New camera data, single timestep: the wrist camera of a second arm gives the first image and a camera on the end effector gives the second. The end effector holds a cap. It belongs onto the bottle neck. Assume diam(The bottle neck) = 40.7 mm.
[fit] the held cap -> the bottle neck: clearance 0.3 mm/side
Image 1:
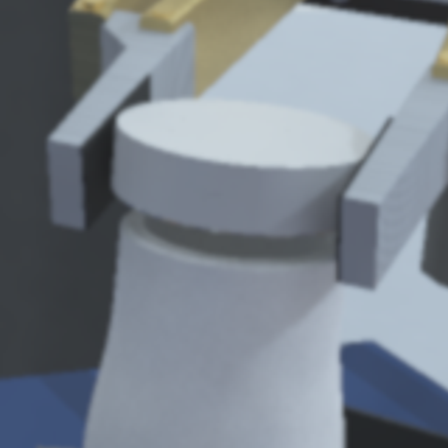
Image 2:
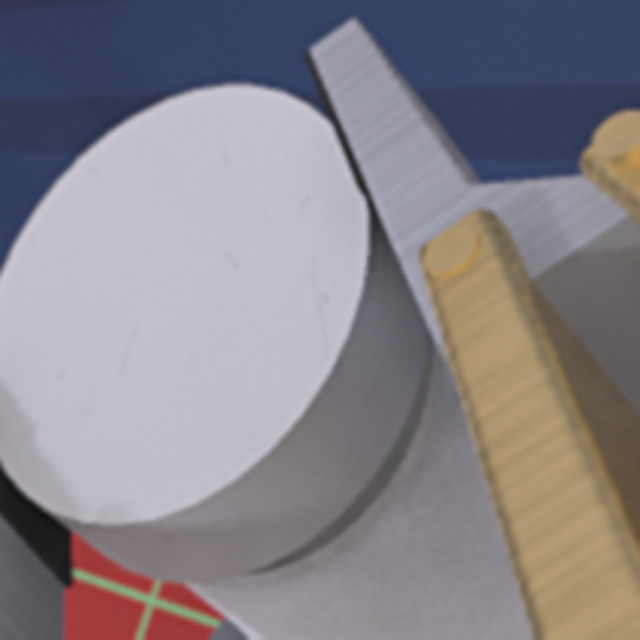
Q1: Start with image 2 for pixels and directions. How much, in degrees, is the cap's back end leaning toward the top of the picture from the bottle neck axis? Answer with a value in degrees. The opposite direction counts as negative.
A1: 0

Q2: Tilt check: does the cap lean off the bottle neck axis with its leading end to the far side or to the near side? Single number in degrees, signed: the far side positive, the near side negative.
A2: 0

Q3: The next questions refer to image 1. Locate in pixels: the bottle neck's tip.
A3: (236, 228)

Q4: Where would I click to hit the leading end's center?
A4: (240, 196)

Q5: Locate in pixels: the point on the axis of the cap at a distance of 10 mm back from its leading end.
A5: (245, 141)

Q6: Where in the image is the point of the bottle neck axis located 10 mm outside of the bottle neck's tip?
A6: (241, 174)

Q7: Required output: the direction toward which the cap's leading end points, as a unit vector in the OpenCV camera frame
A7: [-0.09, 0.96, 0.25]

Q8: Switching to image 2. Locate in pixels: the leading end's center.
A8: (227, 342)

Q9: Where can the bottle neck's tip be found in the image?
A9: (259, 371)

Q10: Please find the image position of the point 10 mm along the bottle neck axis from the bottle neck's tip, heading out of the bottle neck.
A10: (206, 321)

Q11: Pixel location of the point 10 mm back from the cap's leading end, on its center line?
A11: (172, 291)

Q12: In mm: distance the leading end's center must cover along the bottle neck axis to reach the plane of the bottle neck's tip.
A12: 6.0 mm

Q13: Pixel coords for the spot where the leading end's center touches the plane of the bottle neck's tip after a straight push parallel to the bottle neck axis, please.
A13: (259, 372)

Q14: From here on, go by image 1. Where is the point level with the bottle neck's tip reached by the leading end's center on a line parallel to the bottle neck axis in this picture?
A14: (236, 228)
